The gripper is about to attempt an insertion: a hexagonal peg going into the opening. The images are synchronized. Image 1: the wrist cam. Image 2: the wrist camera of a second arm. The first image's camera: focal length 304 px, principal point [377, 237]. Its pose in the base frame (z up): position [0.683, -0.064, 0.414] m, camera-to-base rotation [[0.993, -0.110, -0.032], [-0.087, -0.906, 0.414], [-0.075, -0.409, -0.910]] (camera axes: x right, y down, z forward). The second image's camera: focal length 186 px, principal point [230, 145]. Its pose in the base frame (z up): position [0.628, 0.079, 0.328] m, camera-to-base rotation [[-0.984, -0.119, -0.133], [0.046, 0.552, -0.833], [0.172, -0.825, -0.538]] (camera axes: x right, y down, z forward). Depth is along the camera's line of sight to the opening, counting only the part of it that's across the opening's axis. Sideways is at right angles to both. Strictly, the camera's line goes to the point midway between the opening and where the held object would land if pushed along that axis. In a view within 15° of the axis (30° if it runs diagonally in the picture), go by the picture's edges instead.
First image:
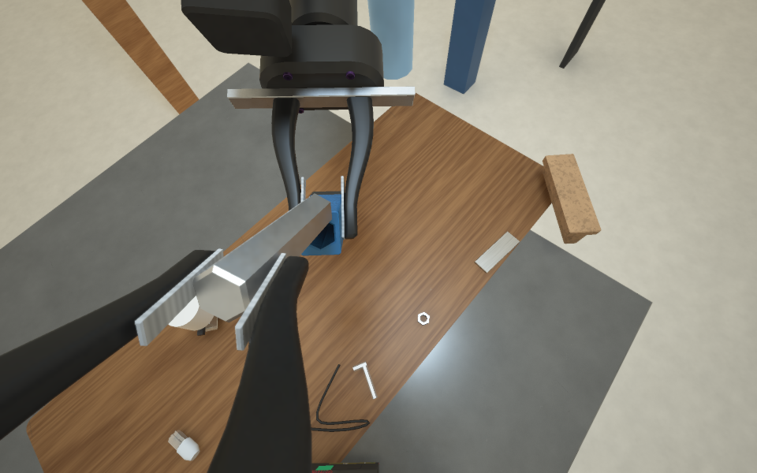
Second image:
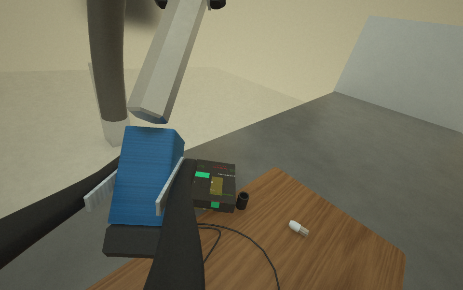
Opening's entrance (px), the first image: [319, 234]
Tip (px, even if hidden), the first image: [317, 209]
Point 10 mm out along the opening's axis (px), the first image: [316, 241]
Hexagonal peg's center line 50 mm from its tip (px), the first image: [267, 254]
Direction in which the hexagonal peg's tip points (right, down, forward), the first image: [0.13, -0.36, 0.92]
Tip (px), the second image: [147, 117]
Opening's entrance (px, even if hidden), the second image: [158, 134]
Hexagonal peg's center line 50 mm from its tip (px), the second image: [183, 18]
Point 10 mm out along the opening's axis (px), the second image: [161, 114]
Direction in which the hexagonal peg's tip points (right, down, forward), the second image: [-0.23, 0.95, -0.23]
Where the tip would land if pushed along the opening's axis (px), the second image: [146, 125]
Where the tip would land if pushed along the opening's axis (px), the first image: [318, 208]

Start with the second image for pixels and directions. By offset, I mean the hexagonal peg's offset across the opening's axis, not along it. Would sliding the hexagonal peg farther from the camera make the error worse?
No

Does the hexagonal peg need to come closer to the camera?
No.

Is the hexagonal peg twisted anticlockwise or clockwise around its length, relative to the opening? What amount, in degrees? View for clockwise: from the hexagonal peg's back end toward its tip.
Anticlockwise, 1 degree

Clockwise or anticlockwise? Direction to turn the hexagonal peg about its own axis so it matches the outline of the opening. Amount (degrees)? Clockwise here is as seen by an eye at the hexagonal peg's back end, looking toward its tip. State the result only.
Clockwise, 1 degree

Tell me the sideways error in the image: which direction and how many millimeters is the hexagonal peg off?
Left, 6 mm

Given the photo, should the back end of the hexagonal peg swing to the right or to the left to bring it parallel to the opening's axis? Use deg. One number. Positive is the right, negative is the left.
-9
